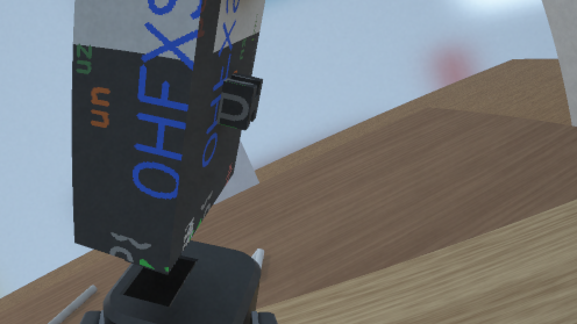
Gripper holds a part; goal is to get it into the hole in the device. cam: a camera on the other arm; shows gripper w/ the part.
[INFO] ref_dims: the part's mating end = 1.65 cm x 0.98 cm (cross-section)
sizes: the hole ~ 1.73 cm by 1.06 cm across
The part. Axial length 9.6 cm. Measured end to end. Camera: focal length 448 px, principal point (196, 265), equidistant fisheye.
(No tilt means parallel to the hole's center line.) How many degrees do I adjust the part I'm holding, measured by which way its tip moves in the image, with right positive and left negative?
5°

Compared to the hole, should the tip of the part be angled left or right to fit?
Right.

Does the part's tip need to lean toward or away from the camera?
It needs to lean toward the camera.

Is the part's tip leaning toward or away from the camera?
It's leaning away from the camera.
